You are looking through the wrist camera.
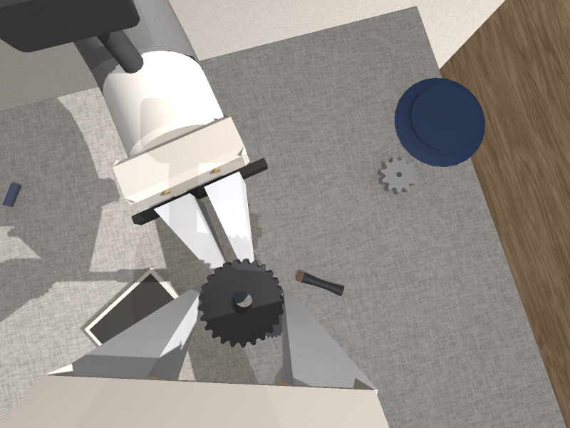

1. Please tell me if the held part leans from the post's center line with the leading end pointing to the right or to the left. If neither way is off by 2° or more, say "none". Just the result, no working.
Left

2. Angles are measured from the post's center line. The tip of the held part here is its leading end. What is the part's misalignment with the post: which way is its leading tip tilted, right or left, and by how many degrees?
Left, 3 degrees

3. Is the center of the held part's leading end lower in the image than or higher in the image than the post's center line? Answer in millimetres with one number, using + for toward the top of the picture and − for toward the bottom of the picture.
-0.6

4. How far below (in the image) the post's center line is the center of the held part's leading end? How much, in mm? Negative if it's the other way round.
0.6

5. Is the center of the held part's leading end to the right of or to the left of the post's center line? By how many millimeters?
4.6 mm right

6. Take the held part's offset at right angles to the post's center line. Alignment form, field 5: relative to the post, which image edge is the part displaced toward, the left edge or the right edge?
Right edge
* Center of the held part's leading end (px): (244, 297)
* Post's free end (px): (237, 294)
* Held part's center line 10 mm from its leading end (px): (242, 299)
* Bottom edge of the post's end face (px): (236, 300)
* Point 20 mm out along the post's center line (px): (230, 300)
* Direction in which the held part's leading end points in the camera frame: [-0.07, 0.14, 0.99]

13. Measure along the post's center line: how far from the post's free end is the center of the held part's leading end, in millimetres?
Unclear when looking along the axis: probably 0 to 10 mm. A look from the side would help.
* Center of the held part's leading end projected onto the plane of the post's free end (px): (245, 296)
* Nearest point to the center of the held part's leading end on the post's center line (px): (235, 295)
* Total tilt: 3°
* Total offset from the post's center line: 4.6 mm
